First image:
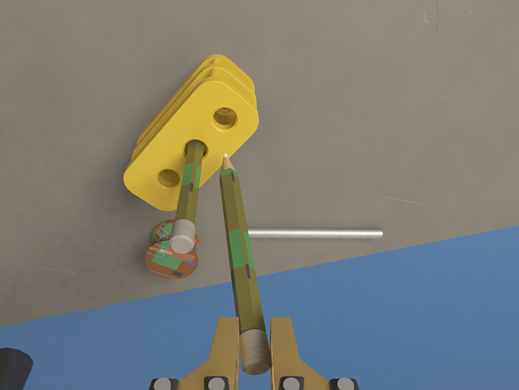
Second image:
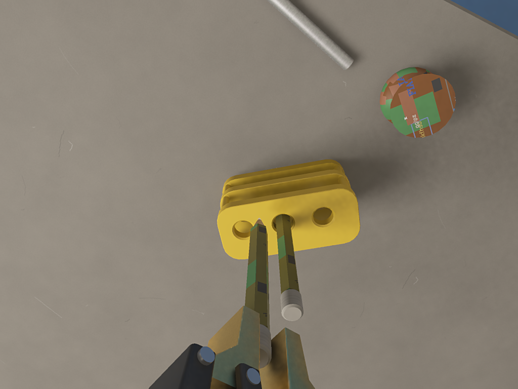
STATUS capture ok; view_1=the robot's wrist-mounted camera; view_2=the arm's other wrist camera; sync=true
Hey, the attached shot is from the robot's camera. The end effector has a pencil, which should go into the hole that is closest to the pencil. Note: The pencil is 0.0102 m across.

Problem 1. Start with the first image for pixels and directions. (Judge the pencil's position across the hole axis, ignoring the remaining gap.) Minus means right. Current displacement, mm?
-0.9 mm
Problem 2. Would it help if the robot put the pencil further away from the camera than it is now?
No
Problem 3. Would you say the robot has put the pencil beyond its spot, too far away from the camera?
Yes
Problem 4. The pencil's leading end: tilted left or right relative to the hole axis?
Left
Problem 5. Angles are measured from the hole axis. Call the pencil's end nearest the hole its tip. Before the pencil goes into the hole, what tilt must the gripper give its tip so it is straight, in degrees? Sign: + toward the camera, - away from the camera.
-6°
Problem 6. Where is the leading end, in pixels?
(225, 153)
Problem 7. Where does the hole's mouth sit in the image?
(224, 119)
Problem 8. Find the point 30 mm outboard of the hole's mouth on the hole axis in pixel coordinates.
(223, 144)
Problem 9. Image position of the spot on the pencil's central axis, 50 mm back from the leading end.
(234, 214)
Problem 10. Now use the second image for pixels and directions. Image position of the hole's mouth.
(243, 230)
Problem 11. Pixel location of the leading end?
(259, 218)
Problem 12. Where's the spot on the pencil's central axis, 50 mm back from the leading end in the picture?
(258, 255)
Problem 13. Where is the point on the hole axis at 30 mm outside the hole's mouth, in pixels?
(242, 256)
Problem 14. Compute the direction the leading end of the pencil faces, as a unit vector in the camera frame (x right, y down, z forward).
[0.02, -0.30, 0.96]
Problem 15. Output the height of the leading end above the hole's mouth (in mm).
8.4 mm
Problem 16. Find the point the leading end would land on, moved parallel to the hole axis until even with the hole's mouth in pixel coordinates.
(259, 212)
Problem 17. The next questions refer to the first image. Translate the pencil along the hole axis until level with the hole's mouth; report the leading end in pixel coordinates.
(225, 146)
